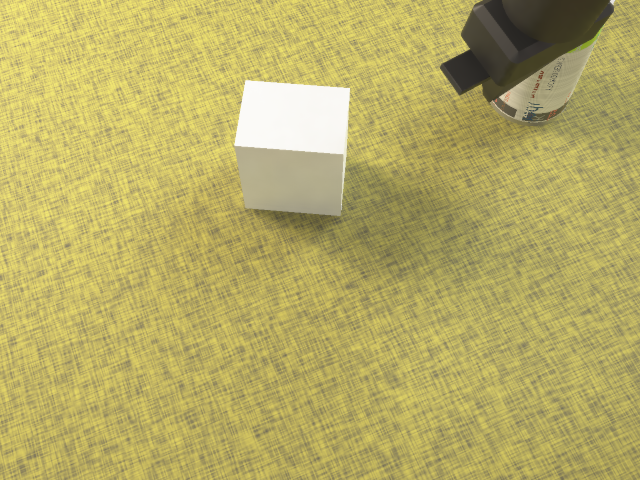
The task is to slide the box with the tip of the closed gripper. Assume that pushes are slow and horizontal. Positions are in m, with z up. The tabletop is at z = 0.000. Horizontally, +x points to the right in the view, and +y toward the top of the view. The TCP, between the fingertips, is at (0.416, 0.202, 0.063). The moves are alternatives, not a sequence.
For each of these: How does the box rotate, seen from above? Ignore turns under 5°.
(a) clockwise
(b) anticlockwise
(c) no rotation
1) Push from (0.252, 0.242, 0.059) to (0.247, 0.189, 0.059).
b
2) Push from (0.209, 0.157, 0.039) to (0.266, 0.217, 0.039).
a
